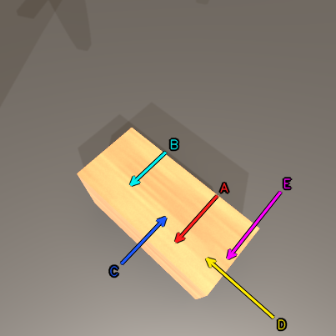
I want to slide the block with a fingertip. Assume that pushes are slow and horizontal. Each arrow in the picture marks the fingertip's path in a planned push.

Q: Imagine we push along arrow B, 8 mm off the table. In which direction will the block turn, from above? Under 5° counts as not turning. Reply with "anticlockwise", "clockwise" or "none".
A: anticlockwise
